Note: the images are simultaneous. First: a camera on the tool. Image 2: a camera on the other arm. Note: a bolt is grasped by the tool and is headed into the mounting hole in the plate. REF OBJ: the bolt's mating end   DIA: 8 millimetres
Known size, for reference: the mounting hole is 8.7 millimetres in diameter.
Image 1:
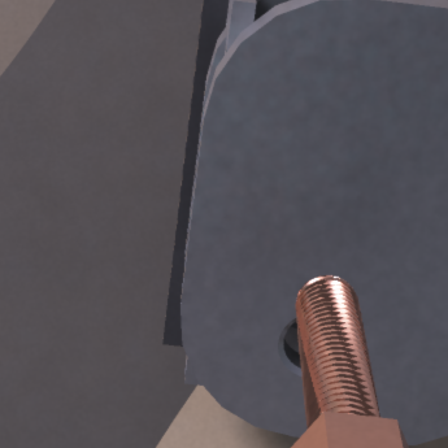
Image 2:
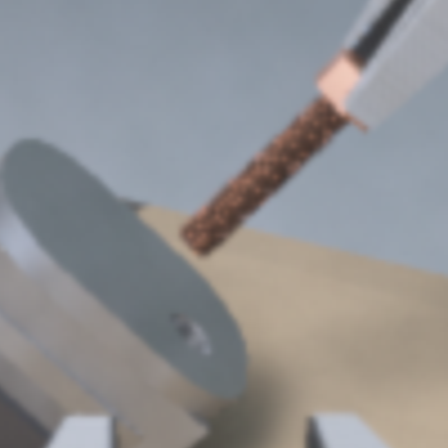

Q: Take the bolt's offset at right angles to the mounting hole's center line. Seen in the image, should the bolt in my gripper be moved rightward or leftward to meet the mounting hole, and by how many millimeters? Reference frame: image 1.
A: Leftward, 2 mm

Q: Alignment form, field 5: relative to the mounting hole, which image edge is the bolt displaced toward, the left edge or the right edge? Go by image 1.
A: Right edge

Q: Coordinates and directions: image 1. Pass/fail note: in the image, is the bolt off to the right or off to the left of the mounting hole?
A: Off to the right

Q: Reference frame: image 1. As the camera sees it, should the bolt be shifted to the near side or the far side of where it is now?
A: the far side

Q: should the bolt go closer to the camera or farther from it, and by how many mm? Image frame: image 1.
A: farther from the camera, 13 mm
